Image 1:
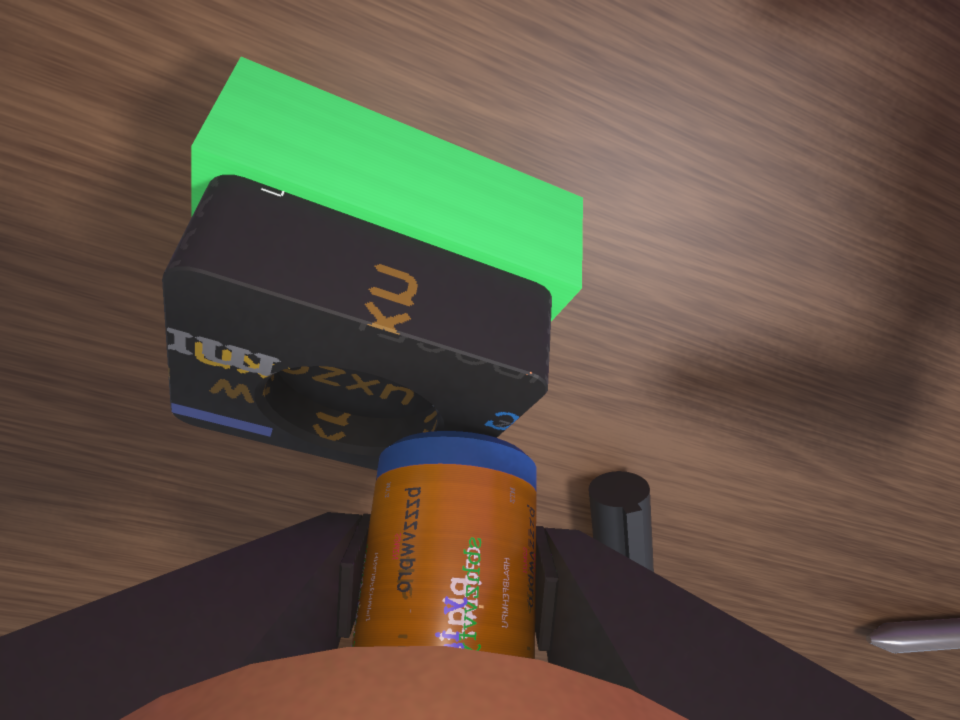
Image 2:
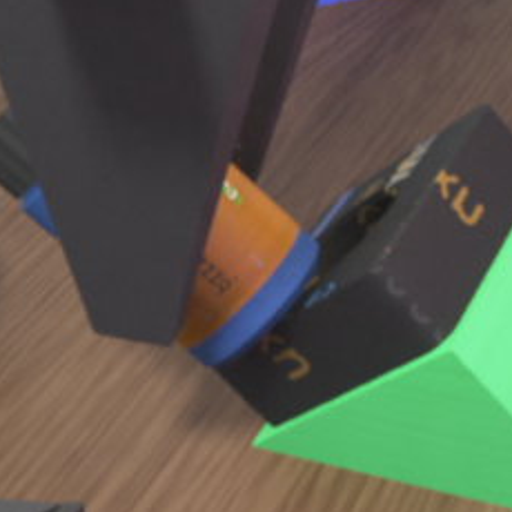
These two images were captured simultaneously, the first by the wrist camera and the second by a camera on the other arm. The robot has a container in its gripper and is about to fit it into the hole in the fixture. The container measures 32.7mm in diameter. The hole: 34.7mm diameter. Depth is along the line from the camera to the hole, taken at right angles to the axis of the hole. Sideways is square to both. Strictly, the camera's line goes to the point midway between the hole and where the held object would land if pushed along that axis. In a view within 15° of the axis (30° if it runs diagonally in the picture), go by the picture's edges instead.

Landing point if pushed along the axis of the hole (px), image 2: (275, 317)
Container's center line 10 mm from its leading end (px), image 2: (230, 276)
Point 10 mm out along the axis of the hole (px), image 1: (339, 463)
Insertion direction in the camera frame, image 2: [0.64, 0.73, 0.26]
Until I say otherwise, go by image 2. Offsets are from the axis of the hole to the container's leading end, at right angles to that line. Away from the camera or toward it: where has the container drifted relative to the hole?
Toward it
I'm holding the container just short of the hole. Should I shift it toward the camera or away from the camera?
I should shift it away from the camera.
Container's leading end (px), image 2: (267, 309)
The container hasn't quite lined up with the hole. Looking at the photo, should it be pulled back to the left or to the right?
It should be pulled back to the right.
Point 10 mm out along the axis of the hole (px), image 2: (300, 210)
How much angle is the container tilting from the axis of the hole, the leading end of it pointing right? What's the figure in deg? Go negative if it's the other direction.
4
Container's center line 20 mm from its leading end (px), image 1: (451, 555)
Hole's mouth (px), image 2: (332, 244)
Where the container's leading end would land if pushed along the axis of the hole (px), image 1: (459, 448)
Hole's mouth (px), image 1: (350, 416)
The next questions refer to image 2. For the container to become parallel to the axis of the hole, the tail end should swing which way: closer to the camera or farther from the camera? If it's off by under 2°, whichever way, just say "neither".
neither
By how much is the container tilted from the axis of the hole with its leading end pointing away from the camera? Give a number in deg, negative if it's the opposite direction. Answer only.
1
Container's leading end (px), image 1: (458, 457)
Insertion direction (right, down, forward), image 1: [0.10, -0.84, 0.54]
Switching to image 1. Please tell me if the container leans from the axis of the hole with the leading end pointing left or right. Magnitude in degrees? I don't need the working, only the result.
3° left
